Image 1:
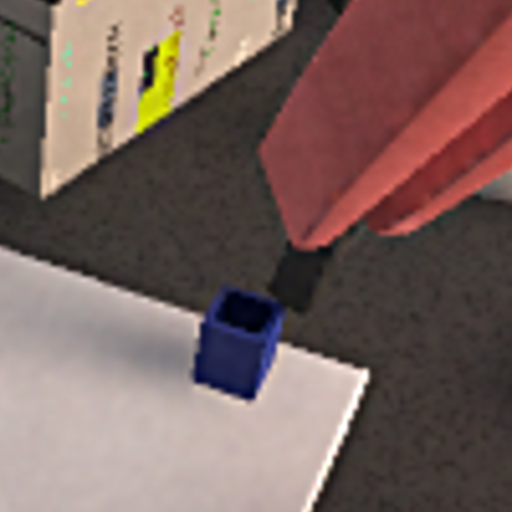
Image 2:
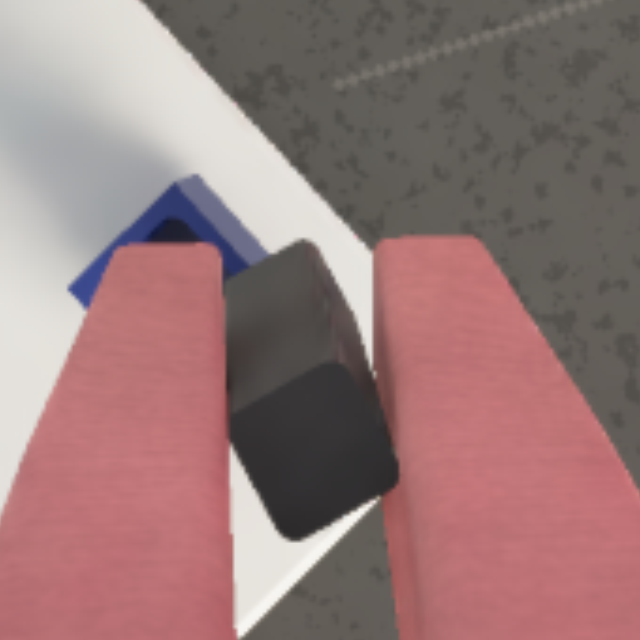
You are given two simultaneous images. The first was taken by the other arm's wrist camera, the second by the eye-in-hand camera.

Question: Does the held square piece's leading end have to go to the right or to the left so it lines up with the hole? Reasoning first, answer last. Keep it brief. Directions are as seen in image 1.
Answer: Tip at (296, 293), hole at (244, 312)
Gap along the axis ≈ 2.1 mm
Pushed straight in, it lands at (293, 303)
Its miss has a component of 46.7 px to the right
Scale that way ≈ 6.61 px/mm
Offset = 46.7 / 6.61 = 7.1 mm
=> Left
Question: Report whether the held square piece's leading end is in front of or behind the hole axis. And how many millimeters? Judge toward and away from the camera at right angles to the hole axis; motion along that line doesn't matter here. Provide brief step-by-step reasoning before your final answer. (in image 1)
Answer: Tip at (296, 293), hole at (244, 312)
Gap along the axis ≈ 2.1 mm
Pushed straight in, it lands at (293, 303)
Its miss has a component of 18.3 px away from the viewer
Scale that way ≈ 4.38 px/mm
Offset = 18.3 / 4.38 = 4.2 mm
=> Behind, 4.2 mm
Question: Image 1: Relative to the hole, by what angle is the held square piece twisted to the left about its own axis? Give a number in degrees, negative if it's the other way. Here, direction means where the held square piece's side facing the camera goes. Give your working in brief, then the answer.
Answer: Across its tip, its midline runs from (276, 280) to (315, 306)
Matched to the hole, that would run from (274, 283) to (317, 303)
So it's rolled about 15° to the left
=> 15
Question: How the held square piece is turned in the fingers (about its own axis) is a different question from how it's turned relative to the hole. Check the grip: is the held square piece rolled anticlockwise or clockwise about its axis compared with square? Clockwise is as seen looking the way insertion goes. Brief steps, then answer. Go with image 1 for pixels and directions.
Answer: Across its tip, its midline runs from (276, 280) to (315, 306)
Square in the fingers, that would run from (284, 276) to (307, 310)
So it's rolled about 27° anticlockwise
=> Anticlockwise
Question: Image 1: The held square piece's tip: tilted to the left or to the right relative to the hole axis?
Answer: Left
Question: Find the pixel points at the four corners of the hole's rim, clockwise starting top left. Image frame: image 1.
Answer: (228, 289), (276, 305), (260, 336), (211, 320)
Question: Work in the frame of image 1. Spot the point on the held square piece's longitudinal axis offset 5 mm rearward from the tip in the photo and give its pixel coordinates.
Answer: (306, 269)
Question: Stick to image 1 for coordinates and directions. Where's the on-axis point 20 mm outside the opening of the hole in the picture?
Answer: (263, 208)
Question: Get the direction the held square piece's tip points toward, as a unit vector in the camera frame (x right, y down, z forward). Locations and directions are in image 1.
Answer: [-0.20, 0.77, 0.61]
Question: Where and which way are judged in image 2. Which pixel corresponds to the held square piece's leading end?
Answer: (289, 309)
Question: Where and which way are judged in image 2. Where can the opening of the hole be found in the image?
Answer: (171, 292)
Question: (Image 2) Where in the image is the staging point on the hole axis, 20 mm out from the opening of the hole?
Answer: (125, 323)
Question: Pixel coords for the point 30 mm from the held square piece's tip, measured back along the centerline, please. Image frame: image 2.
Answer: (307, 416)
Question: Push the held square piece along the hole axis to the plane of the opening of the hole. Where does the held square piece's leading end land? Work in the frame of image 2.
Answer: (292, 306)
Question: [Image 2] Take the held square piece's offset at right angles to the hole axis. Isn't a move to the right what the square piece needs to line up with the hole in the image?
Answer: No
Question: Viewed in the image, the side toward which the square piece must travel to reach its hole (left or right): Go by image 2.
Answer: Left
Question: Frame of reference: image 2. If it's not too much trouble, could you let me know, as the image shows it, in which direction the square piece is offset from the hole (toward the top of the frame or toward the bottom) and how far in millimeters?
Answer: Toward the bottom of the frame, 0.7 mm
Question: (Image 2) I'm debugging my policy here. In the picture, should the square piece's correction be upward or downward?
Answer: Upward
